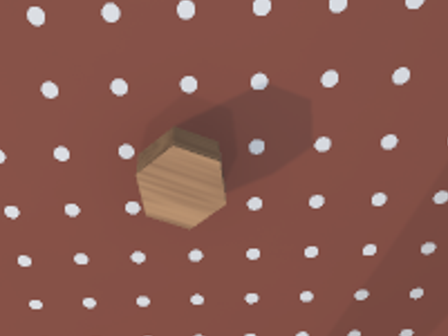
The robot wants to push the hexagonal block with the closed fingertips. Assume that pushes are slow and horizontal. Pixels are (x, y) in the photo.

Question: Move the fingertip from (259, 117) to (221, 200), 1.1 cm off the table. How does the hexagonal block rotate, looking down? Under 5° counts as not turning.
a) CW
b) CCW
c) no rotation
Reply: a
